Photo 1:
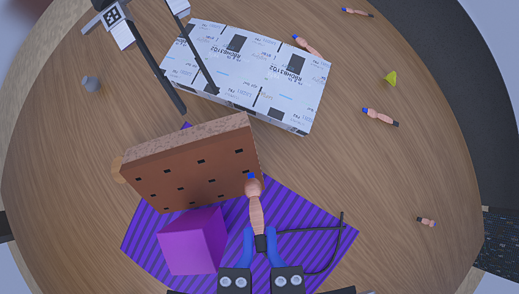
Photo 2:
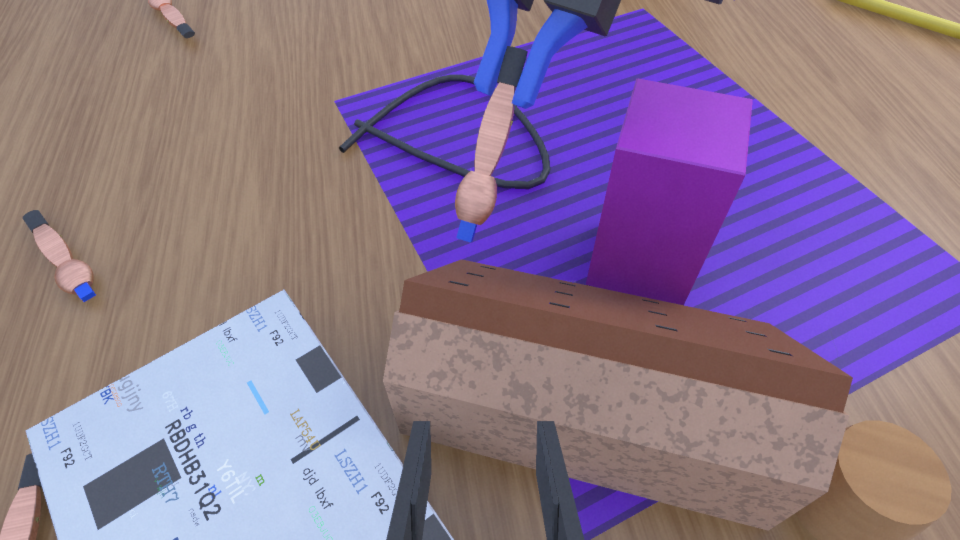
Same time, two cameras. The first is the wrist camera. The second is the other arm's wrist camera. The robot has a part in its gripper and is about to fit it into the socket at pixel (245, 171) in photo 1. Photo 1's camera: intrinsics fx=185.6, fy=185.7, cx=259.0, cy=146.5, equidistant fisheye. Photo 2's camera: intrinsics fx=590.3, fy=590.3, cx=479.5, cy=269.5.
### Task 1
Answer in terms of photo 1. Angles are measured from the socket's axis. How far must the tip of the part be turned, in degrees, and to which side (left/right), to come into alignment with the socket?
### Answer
5 degrees, left

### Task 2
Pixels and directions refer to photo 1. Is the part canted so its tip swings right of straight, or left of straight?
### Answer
Right

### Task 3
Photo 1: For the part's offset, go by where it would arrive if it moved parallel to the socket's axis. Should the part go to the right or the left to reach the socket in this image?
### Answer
The left

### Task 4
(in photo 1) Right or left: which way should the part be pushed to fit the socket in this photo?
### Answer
It should be pushed to the left.

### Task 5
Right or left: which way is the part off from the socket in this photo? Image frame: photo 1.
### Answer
It's off to the right.

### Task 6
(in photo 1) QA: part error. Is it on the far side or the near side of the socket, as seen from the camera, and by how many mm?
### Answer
Near side, 10.1 mm
